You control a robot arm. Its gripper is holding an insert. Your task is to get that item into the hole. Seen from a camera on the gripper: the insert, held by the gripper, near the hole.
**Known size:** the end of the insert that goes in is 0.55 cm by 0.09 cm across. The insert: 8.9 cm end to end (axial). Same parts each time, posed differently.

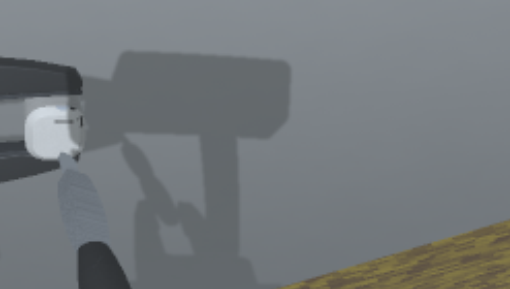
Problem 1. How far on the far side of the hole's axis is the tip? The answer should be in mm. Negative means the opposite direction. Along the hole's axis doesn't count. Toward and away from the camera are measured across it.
-2
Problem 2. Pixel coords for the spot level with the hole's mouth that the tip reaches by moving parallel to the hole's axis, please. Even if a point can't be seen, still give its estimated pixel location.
(58, 116)

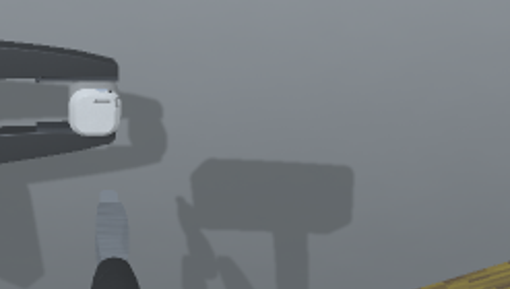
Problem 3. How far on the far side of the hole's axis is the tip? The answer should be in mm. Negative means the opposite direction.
1
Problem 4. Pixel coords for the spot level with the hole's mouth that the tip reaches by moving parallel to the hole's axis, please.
(99, 103)

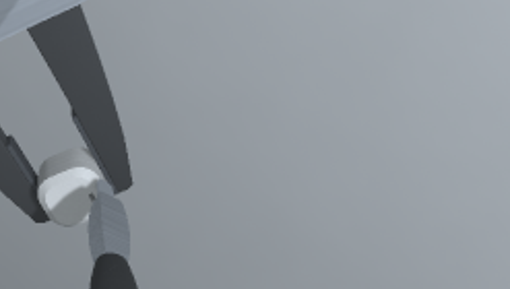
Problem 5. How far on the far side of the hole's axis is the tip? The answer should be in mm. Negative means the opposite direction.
-7
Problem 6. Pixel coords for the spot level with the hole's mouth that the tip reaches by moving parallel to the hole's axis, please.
(104, 181)

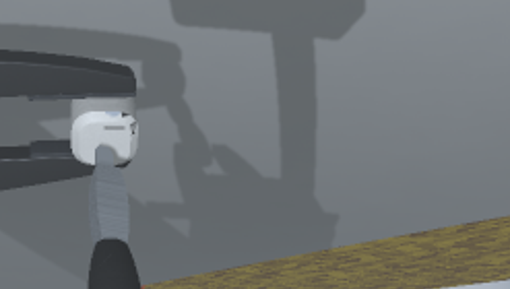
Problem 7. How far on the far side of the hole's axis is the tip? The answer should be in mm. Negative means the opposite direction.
5
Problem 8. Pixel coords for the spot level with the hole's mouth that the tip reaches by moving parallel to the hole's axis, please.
(102, 140)
